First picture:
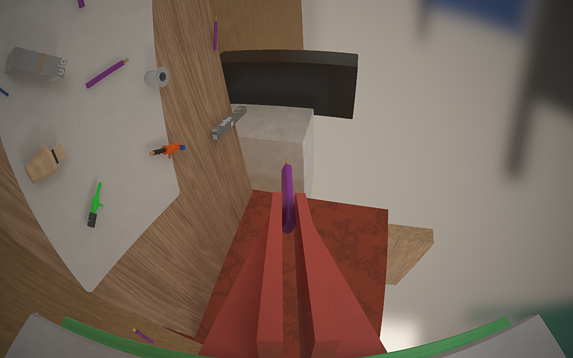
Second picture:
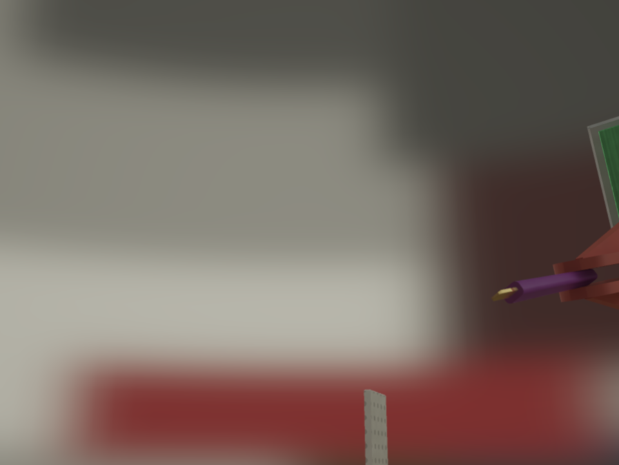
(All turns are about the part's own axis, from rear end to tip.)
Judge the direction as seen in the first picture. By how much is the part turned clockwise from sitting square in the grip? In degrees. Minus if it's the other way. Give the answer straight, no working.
27

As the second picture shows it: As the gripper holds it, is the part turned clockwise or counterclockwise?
counterclockwise

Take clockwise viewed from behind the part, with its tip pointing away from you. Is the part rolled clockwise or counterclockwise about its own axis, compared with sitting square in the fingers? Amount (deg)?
27° clockwise
